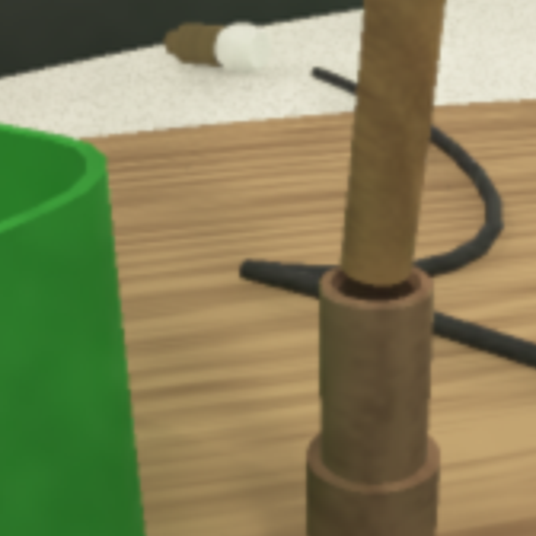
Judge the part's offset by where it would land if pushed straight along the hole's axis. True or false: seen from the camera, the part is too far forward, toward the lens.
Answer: False

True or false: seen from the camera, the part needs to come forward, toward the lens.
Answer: True

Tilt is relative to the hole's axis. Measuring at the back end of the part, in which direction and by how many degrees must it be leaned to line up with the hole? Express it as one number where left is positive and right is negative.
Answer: +6°

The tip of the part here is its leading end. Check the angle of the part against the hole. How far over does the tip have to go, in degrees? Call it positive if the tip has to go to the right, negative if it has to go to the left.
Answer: +6°

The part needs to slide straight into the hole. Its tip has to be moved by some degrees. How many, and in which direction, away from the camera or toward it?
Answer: 7 degrees, toward the camera.
